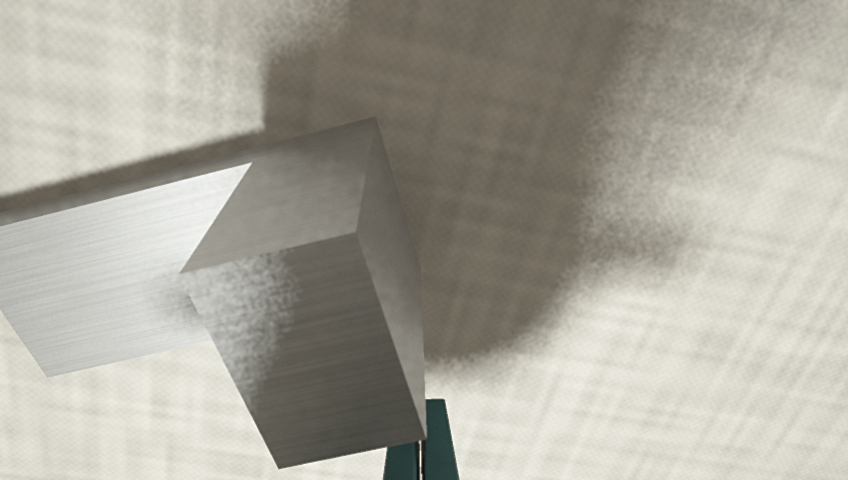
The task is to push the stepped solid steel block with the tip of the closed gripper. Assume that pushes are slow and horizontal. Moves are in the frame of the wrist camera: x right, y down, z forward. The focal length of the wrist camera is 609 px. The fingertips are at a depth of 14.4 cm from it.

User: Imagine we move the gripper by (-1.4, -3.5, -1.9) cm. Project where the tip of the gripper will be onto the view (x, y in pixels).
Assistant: (352, 289)

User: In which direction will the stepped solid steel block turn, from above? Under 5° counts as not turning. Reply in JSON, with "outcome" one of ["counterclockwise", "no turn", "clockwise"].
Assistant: {"outcome": "counterclockwise"}
